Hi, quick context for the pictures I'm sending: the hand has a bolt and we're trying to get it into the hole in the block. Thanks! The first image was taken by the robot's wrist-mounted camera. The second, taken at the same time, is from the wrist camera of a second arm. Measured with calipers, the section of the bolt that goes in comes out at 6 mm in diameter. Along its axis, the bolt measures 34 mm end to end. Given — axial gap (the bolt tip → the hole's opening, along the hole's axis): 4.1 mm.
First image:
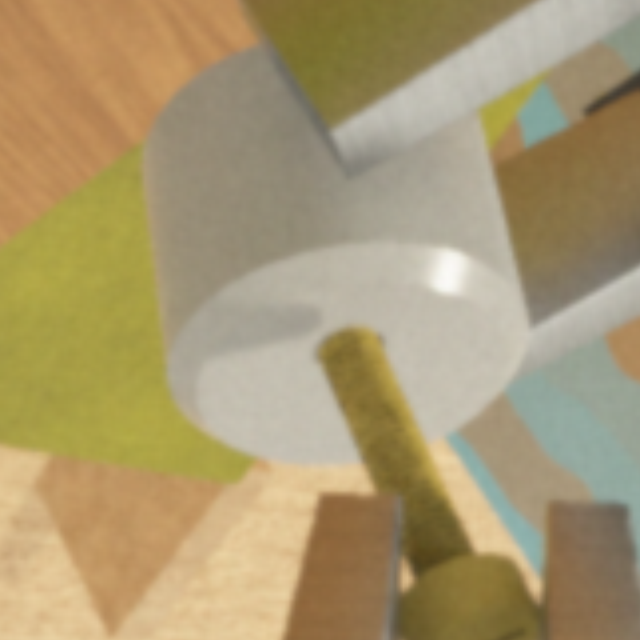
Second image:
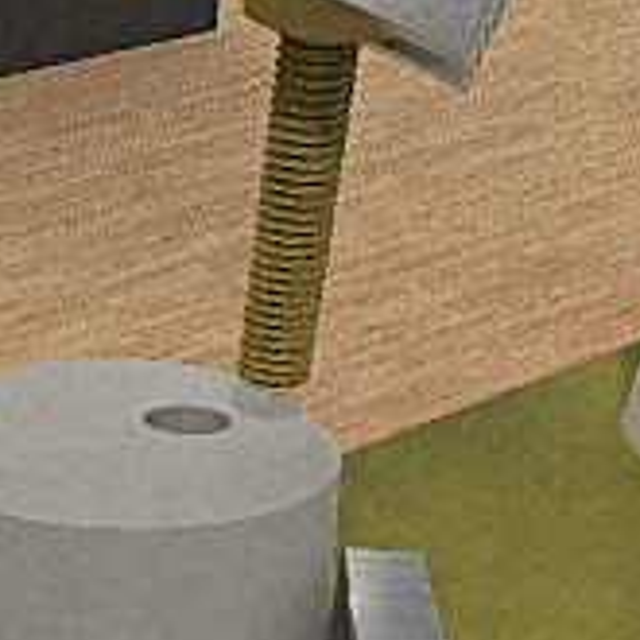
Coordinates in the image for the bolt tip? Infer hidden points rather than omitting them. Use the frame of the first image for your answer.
(347, 346)

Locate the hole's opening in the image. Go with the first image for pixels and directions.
(349, 350)

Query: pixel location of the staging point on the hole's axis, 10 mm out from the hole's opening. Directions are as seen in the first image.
(365, 439)

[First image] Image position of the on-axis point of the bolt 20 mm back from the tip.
(423, 518)

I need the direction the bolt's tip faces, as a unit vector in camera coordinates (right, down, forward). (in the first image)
[-0.36, -0.79, 0.49]

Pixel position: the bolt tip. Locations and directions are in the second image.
(272, 376)

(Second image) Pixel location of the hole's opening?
(187, 419)

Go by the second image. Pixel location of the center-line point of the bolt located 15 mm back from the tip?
(297, 196)

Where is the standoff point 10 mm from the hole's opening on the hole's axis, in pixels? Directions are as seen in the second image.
(192, 297)

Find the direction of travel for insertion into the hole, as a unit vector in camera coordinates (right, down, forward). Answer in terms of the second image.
[-0.04, 0.90, 0.43]

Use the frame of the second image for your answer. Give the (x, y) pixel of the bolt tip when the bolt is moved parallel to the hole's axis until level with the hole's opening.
(269, 425)

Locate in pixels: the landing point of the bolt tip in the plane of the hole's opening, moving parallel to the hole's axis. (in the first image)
(340, 309)

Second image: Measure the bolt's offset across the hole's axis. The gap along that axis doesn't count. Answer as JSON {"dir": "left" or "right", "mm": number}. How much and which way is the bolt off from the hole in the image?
{"dir": "right", "mm": 6.6}

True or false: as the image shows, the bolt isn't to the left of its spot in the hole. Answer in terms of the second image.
True

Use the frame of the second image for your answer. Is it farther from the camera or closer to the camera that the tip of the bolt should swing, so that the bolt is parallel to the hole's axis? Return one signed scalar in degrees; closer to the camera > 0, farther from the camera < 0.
11

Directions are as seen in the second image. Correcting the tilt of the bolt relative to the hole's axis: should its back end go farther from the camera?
yes

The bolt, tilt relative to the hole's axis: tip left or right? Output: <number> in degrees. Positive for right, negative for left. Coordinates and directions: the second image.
-3
